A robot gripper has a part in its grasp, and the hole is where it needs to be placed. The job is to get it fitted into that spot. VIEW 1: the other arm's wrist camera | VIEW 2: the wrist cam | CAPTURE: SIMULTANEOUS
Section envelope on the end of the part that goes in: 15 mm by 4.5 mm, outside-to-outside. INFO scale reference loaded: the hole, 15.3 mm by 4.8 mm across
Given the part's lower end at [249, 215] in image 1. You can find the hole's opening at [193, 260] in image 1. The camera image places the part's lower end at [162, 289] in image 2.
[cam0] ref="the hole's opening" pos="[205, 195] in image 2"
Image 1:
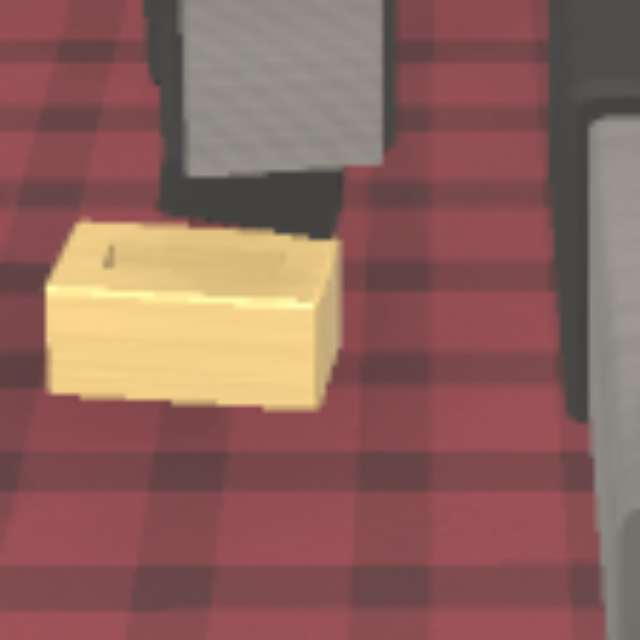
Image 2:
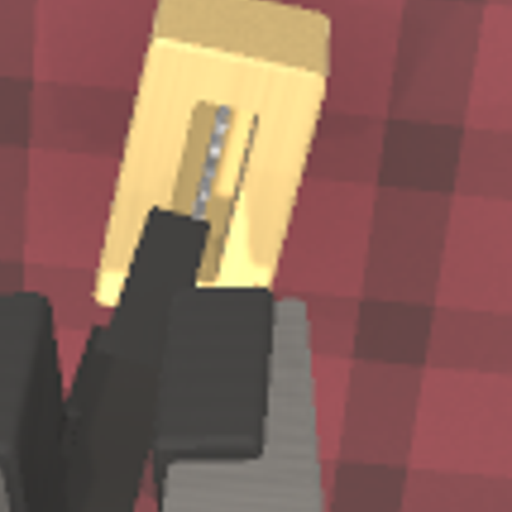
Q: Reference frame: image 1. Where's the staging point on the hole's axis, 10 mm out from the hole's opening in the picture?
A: [190, 155]
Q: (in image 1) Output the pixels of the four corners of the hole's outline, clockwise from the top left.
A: [112, 242], [286, 252], [277, 279], [99, 268]
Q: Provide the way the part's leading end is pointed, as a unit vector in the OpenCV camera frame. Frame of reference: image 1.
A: [-0.11, 0.88, 0.47]
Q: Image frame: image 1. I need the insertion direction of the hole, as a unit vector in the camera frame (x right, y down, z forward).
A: [-0.01, 0.93, 0.37]
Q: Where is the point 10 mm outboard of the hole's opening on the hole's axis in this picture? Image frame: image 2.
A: [195, 269]
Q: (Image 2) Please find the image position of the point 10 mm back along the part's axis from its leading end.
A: [133, 378]
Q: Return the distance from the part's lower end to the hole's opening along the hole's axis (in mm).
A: 5.5 mm
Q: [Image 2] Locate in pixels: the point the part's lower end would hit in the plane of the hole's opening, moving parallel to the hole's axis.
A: [169, 249]
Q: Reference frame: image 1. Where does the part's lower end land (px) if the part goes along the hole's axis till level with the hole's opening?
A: [250, 273]
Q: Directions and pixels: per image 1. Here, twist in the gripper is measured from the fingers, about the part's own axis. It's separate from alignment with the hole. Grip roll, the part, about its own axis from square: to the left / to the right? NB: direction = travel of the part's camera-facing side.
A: left
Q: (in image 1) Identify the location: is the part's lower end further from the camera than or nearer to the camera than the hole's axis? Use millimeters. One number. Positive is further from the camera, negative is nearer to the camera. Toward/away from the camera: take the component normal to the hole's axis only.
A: -2.7
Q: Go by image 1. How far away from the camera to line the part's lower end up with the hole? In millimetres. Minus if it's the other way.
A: 2.7
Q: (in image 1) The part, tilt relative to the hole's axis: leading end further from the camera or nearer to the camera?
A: further
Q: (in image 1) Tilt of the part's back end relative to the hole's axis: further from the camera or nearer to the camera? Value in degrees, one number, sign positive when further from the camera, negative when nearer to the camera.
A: -7
